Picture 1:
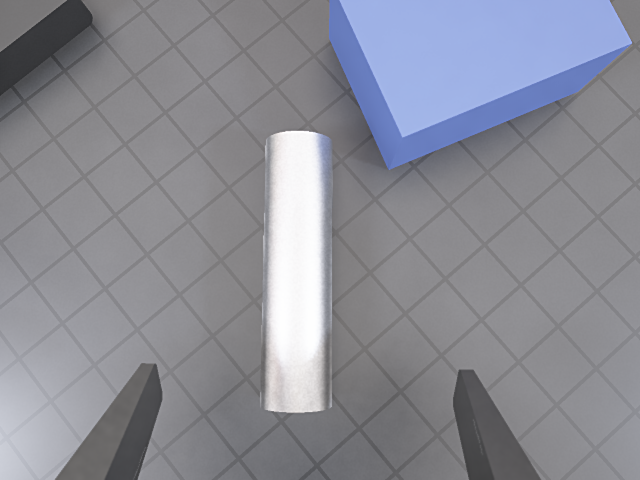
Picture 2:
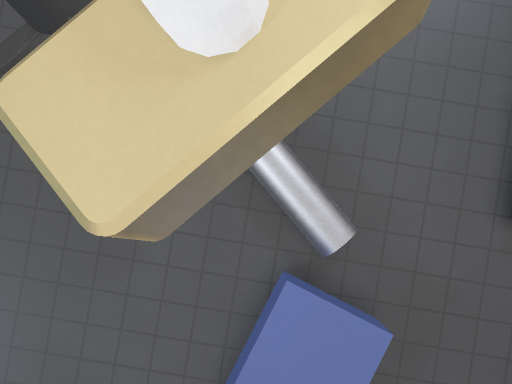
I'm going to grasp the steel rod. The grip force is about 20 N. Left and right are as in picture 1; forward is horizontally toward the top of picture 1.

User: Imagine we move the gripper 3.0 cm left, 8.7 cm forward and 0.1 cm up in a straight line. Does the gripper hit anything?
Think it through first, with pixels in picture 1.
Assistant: Path of the gripper's tip: (307, 381) to (212, 98)
Height above the table: 4.0 cm to 4.0 cm
Nothing is in the way.
Answer: No
